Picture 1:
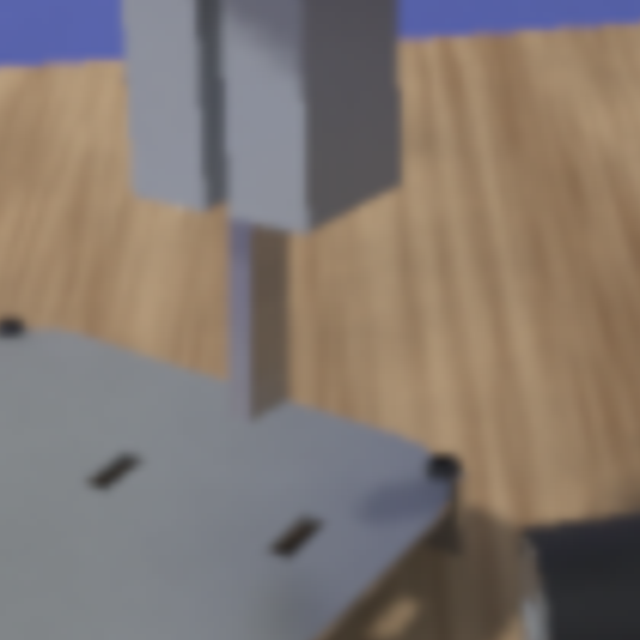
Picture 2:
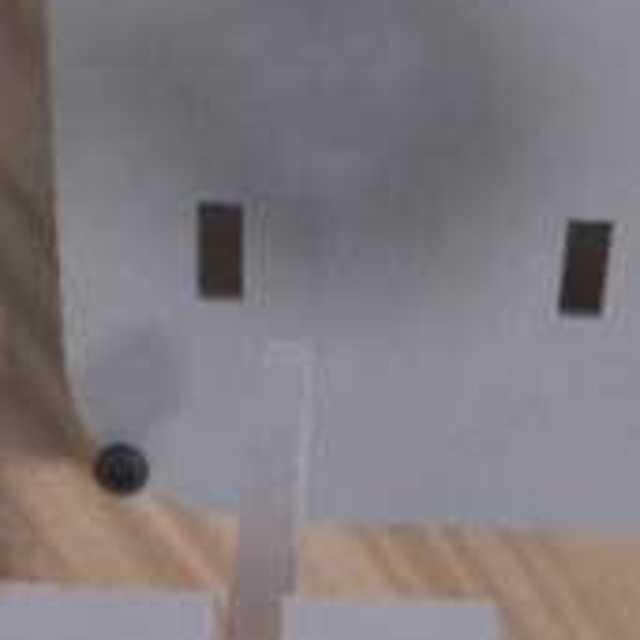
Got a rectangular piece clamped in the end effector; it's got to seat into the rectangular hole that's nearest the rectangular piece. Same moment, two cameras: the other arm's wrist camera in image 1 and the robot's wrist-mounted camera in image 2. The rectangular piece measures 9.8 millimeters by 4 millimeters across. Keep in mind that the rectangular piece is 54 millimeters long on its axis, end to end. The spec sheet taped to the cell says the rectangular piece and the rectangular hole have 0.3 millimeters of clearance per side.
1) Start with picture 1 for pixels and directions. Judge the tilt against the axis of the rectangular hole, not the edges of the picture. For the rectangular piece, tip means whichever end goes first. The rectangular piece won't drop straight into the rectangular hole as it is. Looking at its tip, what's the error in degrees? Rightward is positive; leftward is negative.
-6.1°
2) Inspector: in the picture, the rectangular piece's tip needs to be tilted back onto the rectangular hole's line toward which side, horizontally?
Right
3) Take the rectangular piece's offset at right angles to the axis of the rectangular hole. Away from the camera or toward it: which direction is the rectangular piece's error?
Away from the camera.
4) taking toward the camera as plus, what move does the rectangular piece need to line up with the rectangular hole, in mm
+8.1 mm
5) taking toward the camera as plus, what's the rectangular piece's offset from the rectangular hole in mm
-8.1 mm
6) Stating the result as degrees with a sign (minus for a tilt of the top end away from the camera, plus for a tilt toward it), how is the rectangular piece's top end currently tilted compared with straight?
-7.5°
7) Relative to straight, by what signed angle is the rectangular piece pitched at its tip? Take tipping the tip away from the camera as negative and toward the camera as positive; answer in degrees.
+7.5°
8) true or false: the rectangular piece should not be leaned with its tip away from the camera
false
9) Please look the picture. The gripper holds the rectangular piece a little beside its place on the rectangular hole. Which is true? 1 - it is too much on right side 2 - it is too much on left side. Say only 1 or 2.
2
